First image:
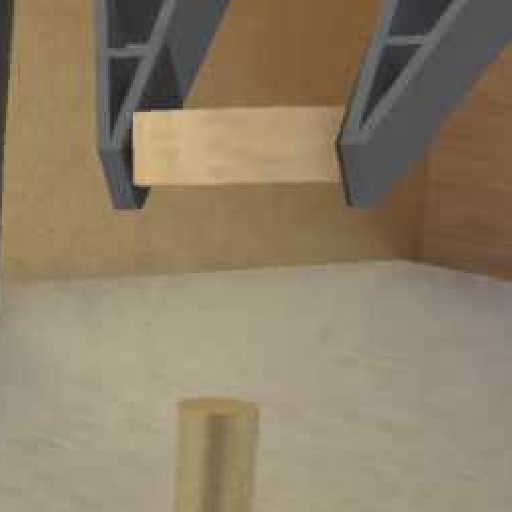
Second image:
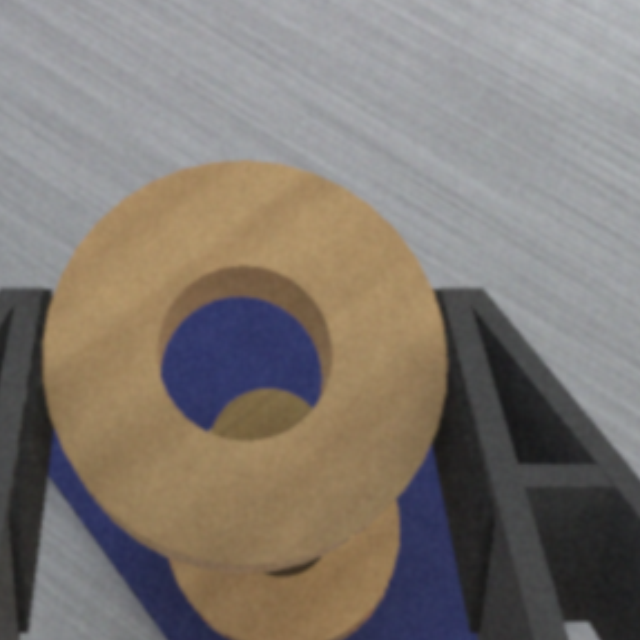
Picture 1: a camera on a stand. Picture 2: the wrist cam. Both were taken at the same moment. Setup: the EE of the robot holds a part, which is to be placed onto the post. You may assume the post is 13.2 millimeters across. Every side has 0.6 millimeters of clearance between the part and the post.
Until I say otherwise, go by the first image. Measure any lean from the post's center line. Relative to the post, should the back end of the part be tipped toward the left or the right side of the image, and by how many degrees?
Toward the right side, 3 degrees
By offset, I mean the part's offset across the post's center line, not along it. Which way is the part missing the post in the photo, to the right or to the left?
It's missing it to the right.
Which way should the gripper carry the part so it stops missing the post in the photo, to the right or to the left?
It should carry it to the left.
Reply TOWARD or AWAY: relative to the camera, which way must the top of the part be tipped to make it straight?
TOWARD
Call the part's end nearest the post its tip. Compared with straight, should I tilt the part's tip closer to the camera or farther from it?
Farther from the camera.
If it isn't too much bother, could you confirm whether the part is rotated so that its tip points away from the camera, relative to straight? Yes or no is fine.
No
